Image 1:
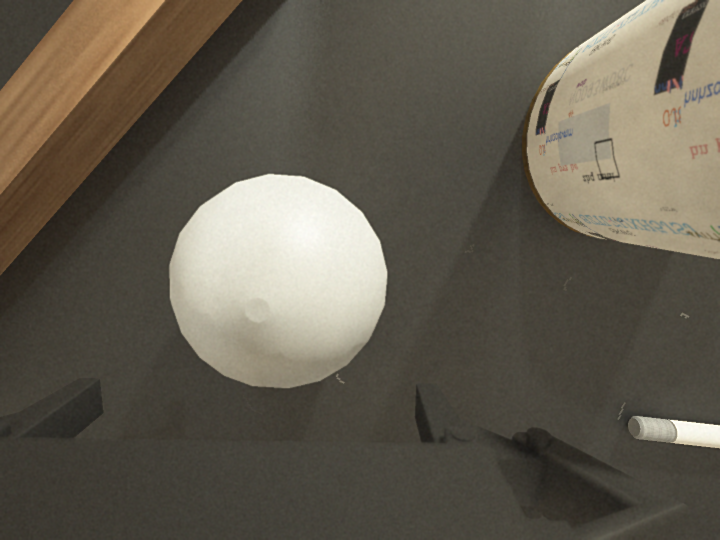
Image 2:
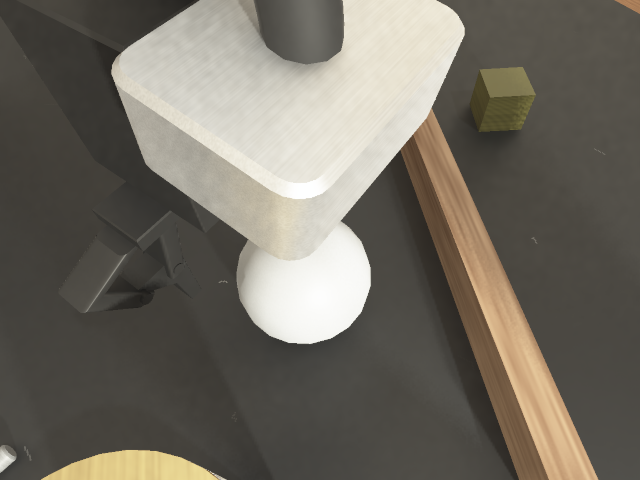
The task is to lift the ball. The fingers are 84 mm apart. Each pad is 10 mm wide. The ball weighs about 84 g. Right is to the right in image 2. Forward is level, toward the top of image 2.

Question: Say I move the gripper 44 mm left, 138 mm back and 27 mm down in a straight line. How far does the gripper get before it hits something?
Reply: About 25 mm
